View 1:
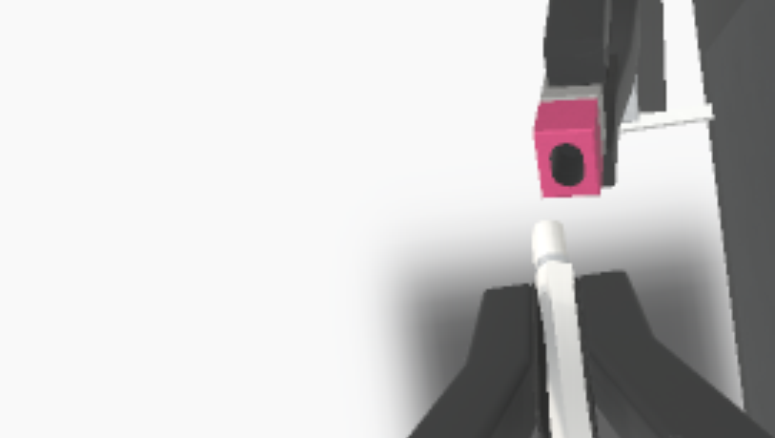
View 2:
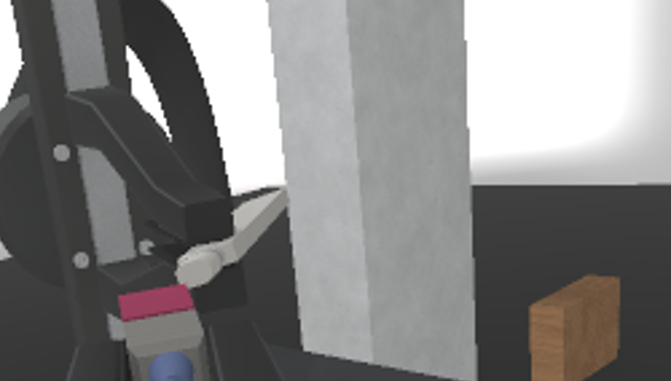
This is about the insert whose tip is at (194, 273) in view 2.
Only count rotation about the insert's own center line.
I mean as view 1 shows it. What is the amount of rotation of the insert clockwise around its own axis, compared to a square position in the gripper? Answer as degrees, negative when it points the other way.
14

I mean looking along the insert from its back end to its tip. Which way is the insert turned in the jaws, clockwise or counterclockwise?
clockwise

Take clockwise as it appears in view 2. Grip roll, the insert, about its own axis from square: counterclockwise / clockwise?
counterclockwise

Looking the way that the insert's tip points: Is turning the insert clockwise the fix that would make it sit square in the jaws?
no

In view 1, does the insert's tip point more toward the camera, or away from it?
away
